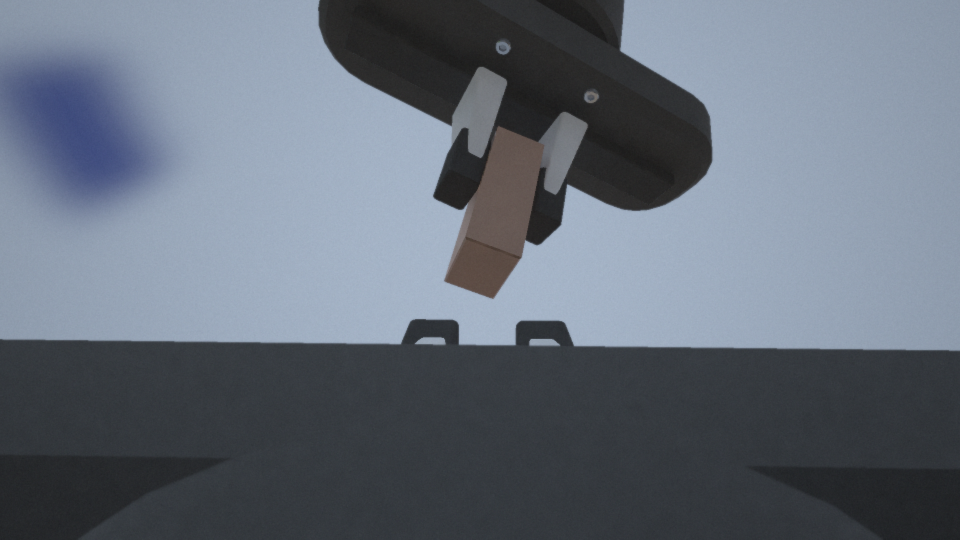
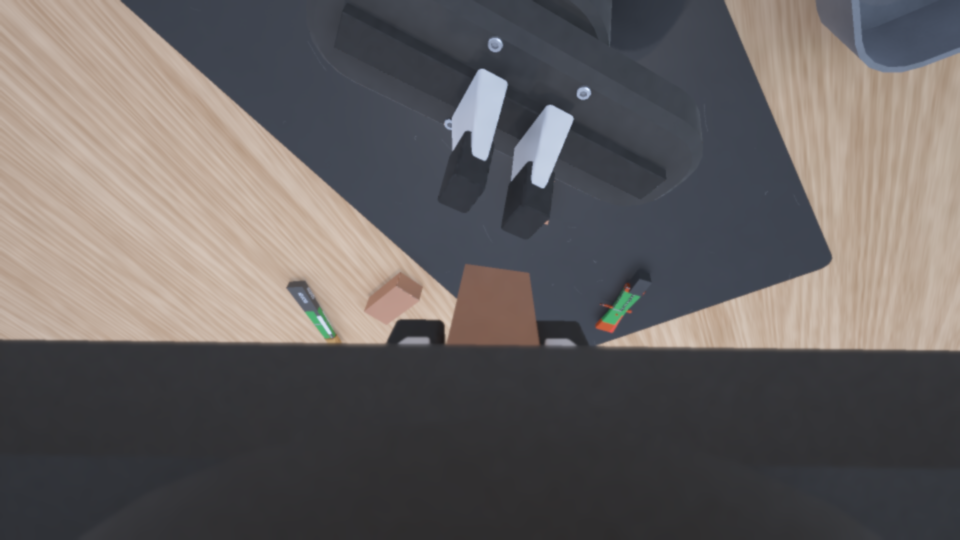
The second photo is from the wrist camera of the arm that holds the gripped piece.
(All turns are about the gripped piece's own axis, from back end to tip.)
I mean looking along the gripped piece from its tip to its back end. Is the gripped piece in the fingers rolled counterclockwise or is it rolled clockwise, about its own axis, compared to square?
Counterclockwise
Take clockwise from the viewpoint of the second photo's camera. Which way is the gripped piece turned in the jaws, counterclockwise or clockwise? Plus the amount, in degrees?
Clockwise, 7°
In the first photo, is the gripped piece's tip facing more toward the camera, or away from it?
Toward
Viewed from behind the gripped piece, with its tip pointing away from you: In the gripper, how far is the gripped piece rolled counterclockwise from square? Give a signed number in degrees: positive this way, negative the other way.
-7
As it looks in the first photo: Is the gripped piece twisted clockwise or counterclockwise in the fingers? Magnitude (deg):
Counterclockwise, 7°
